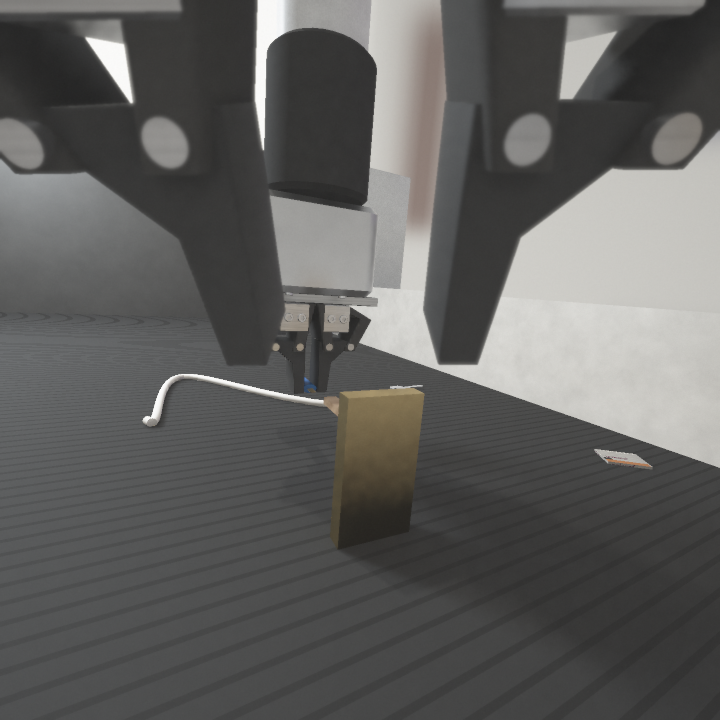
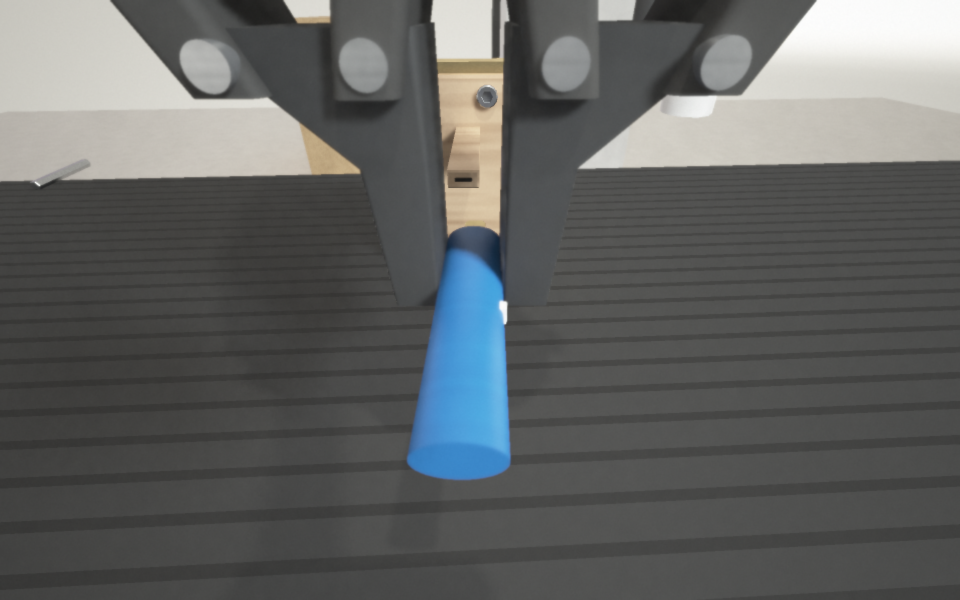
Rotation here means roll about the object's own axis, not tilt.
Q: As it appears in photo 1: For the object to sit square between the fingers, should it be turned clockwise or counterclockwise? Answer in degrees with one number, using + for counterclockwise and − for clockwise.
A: 0
